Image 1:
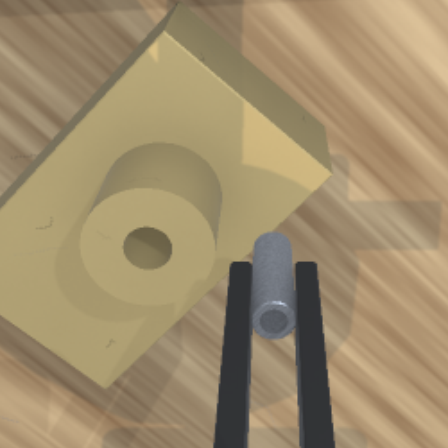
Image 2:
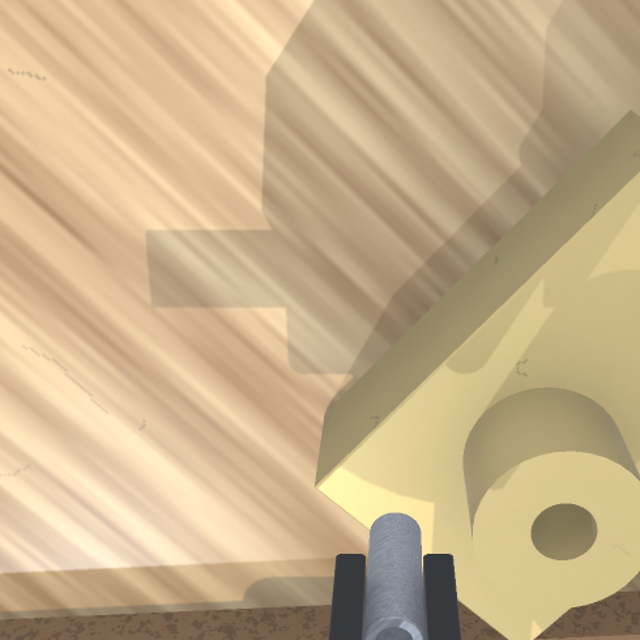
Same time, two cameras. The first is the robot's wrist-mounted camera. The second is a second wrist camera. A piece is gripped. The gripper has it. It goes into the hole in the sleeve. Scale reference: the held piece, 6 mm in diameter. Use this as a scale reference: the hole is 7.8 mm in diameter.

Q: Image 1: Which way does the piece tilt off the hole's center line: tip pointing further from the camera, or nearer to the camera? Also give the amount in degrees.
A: 1 deg further
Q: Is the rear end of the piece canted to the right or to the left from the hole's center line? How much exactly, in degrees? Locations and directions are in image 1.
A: 0 deg
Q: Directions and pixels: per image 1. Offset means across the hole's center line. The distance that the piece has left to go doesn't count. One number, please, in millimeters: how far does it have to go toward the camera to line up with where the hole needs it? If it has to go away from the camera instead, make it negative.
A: -3.0 mm
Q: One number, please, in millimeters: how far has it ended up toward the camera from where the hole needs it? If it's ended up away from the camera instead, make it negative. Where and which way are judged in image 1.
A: +3.0 mm
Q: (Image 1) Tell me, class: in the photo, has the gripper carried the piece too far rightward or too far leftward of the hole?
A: It has carried it too far rightward.
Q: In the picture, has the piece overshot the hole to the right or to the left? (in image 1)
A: It has overshot to the right.
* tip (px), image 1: (272, 248)
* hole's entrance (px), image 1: (147, 248)
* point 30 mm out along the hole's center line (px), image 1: (105, 396)
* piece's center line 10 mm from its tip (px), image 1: (273, 287)
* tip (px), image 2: (395, 534)
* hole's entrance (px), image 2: (564, 532)
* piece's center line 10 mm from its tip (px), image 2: (394, 592)
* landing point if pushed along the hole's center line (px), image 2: (395, 533)
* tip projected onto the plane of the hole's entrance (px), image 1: (272, 247)
